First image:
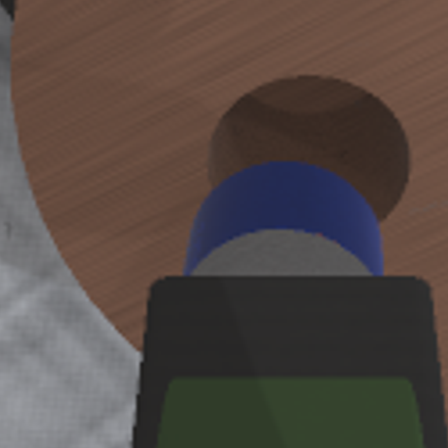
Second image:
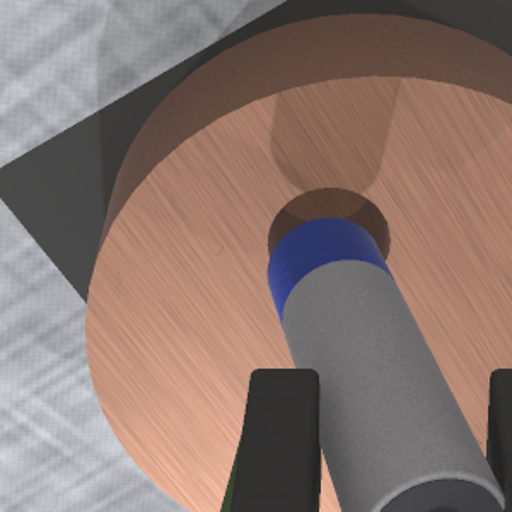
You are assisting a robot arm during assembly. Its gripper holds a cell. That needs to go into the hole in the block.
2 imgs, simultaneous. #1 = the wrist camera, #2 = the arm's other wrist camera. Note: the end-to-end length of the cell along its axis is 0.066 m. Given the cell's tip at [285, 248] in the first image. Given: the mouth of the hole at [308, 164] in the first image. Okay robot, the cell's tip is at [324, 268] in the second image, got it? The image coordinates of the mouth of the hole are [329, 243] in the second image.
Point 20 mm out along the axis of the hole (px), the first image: [309, 284]
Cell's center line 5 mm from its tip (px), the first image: [284, 273]
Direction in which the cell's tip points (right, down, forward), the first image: [0.02, -0.31, 0.95]
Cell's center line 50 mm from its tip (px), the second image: [402, 459]
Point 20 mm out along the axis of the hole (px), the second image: [335, 304]
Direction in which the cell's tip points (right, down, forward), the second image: [-0.23, -0.43, 0.88]
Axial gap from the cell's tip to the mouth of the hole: 12.5 mm
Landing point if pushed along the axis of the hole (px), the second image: [320, 231]
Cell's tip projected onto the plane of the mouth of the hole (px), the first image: [286, 175]
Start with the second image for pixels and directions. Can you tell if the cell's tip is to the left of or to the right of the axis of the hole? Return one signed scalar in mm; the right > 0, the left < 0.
-1.2
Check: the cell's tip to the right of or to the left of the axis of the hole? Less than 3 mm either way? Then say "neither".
neither
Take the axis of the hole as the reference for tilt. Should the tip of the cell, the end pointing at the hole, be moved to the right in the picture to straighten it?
Yes
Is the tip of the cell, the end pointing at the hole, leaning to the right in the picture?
No
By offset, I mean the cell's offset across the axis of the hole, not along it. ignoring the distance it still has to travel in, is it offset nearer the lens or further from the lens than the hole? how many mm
nearer the lens, 2.3 mm
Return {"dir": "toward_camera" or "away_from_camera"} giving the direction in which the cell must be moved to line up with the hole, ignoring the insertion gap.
{"dir": "away_from_camera"}
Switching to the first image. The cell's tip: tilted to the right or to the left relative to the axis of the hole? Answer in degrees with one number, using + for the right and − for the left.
0.8
